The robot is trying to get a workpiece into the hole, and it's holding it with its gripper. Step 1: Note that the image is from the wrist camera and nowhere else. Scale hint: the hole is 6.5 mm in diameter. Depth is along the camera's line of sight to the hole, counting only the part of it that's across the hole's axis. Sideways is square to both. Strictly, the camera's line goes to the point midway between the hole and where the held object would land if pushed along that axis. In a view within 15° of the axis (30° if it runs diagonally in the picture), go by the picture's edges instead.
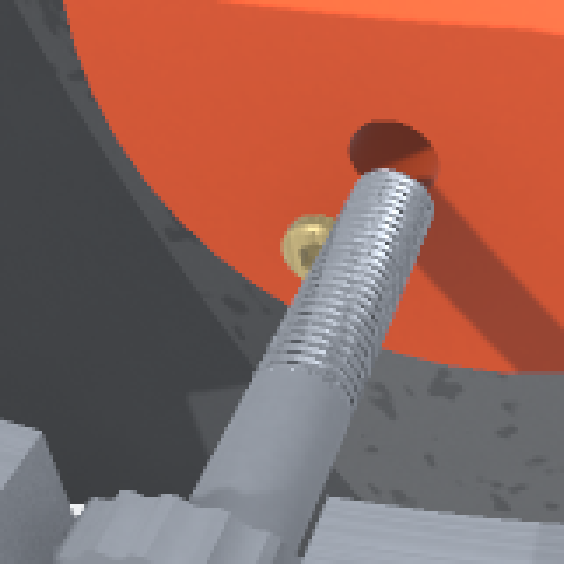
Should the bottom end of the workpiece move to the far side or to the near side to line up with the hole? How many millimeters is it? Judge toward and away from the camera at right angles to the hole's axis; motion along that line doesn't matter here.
near side, 2.7 mm

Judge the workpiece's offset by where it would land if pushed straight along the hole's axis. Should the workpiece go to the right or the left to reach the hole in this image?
The left

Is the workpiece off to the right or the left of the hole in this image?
The right

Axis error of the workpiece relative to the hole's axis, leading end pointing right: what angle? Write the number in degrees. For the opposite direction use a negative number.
0
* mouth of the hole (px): x=393, y=158
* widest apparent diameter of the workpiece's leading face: 85 px
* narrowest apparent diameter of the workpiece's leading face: 61 px
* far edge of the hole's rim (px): x=379, y=190
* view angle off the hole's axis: 36 degrees
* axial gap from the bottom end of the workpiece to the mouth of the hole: 1.1 mm
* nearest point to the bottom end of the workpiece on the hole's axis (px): x=390, y=166
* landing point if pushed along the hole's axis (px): x=397, y=193
